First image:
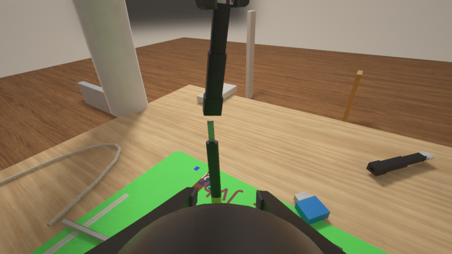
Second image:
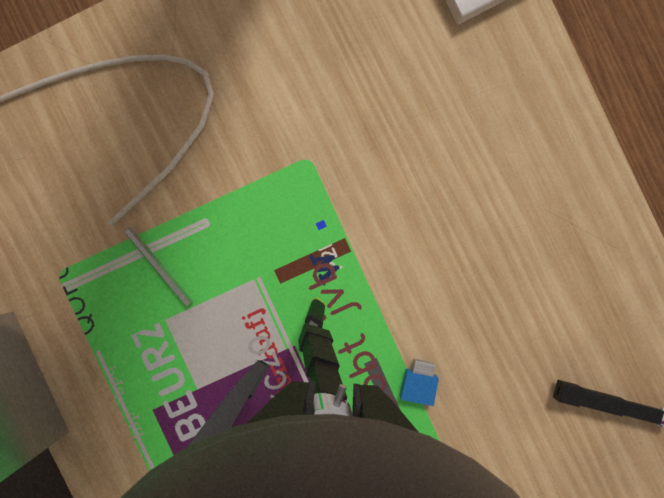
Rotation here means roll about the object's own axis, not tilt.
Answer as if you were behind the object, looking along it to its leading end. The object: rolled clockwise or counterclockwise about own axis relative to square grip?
clockwise
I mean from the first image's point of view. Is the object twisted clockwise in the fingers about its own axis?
yes
